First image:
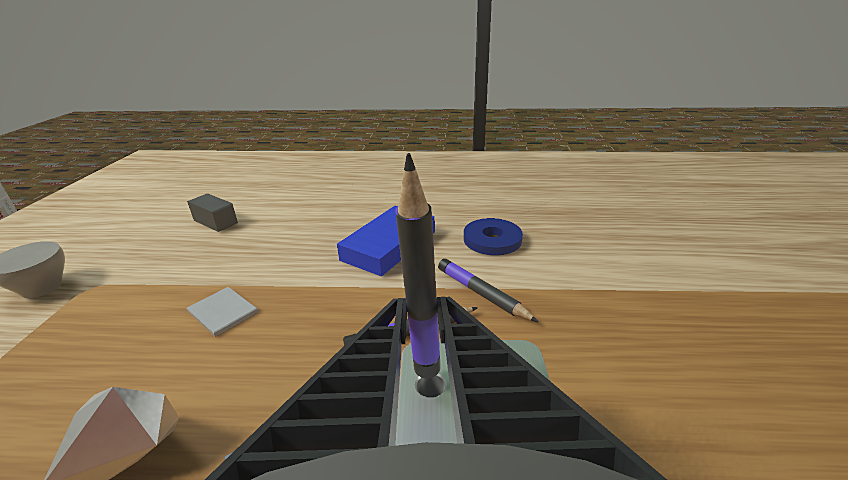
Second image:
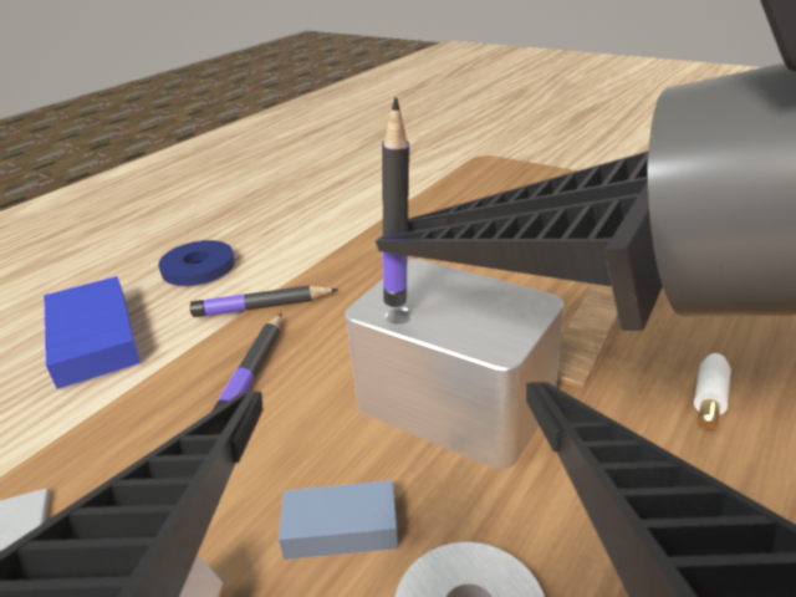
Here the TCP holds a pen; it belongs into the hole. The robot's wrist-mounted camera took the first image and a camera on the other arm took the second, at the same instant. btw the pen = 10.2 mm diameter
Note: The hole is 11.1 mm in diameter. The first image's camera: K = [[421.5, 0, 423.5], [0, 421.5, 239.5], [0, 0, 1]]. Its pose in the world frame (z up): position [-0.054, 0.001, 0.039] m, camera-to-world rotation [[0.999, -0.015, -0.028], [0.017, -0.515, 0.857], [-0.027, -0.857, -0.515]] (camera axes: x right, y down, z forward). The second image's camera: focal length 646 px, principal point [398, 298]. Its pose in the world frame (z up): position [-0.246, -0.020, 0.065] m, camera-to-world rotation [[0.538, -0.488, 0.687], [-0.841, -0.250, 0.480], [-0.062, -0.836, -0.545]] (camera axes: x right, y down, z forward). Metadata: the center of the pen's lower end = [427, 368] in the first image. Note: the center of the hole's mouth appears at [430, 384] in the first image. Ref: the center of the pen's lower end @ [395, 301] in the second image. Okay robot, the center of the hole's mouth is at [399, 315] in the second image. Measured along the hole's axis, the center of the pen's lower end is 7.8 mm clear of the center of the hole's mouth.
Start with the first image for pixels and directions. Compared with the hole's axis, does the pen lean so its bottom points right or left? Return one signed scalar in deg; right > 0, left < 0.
2
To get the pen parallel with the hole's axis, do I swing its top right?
Yes
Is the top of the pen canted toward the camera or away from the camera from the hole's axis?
Toward
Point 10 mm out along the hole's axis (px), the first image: [430, 366]
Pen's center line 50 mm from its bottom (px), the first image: [418, 269]
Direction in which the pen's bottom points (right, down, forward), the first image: [0.06, 0.80, 0.60]
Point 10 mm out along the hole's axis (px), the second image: [397, 296]
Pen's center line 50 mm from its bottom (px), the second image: [395, 197]
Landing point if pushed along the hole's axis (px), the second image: [396, 316]
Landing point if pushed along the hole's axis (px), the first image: [427, 382]
